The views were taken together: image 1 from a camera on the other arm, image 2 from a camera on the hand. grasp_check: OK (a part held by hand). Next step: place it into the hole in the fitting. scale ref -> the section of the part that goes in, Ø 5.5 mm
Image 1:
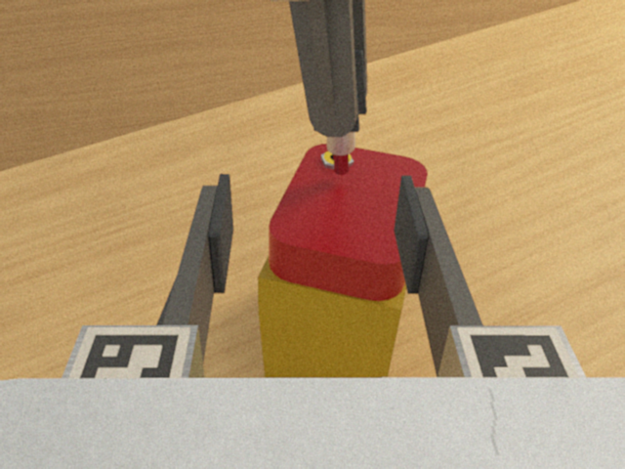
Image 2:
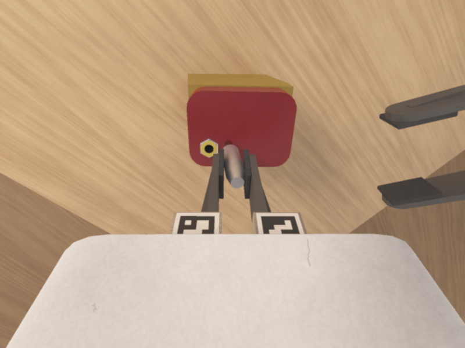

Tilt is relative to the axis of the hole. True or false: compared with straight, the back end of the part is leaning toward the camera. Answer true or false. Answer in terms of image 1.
true

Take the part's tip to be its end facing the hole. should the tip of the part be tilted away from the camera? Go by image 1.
no

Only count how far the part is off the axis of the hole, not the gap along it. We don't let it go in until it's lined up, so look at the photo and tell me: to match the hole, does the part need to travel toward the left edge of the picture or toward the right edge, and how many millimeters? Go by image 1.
Toward the left edge, 1.9 mm

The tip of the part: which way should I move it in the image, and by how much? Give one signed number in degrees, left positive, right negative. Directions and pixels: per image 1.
5°

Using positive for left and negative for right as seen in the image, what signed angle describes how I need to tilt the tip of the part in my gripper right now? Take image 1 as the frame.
5°

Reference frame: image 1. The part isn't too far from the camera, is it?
No, it isn't.

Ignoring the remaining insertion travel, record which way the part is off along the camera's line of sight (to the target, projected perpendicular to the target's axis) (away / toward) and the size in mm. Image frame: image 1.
Toward, 12.5 mm
